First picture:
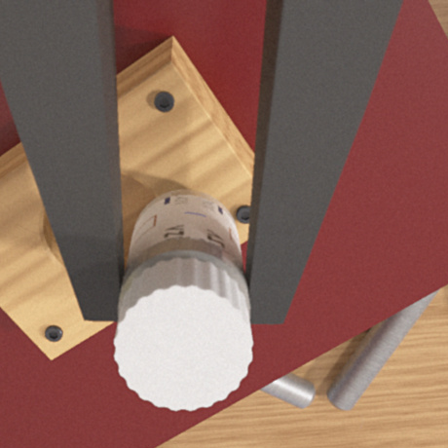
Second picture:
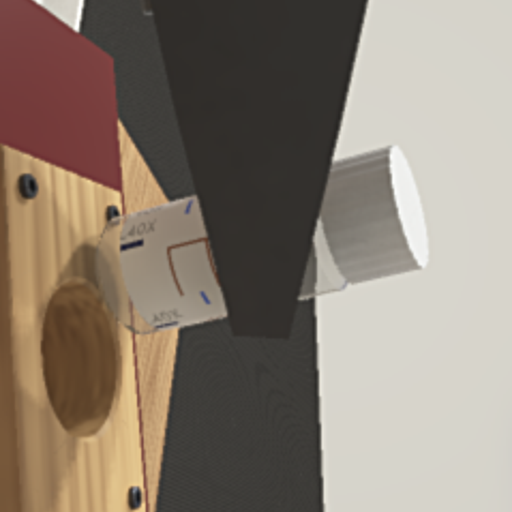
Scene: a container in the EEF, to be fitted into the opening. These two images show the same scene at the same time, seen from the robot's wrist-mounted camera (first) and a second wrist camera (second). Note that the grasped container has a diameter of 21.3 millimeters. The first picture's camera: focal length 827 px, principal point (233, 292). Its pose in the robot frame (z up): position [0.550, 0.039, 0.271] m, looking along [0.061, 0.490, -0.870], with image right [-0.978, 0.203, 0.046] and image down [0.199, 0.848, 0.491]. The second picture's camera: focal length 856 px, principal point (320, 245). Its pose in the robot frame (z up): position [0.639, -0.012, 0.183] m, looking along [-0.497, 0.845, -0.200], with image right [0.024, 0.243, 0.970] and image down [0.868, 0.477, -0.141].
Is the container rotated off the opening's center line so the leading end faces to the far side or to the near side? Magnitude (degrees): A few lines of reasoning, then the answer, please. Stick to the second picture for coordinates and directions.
If it were straight, the container would be seen about 65° from end-on
It's seen about 60° from end-on
Its rear end leans 65 - 60 = 5° to the near side, so its leading end points to the far side
Answer: 5 degrees to the far side
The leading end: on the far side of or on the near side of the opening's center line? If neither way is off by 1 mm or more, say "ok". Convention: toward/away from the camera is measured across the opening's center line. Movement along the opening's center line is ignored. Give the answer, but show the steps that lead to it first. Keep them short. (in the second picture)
The second picture: leading end at (123, 278), opening at (85, 358)
The first picture: leading end at (185, 237), opening at (104, 230)
Let g be the gap along the axis, d the offset away from the second picture's camera, and s the offset downward in the second picture
s ≈ -12.7 mm
In the second picture it looks 7.8 mm out along the axis: 0.89 g + 0.46 d + 0.02 s = 7.8
In the first picture it looks 16.3 mm across the axis (right is positive): 0.81 d - 0.58 s = 16.3
Solving: g = 3.3 mm, d = 11.0 mm
Answer: far side
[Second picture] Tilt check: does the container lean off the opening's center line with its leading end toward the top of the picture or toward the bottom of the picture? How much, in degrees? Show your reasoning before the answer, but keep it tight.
Leading end at (123, 278)
50 mm back along its center line: (392, 210)
If it were straight, that would be at (402, 237)
The difference has a component of 26.4 px toward the top of the picture
At about 6.13 px/mm, that's 26.4 / 6.13 = 4.3 mm
Its rear end leans asin(4.3 / 50) = 5° that way, so its leading end points toward the bottom of the picture
Answer: 5 degrees down
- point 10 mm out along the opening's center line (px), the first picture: (100, 251)
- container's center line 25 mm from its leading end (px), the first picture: (184, 281)
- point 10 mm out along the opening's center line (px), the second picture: (141, 351)
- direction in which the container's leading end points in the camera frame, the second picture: [-0.93, 0.23, 0.29]
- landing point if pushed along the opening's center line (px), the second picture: (105, 280)
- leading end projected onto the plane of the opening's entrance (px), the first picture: (185, 230)
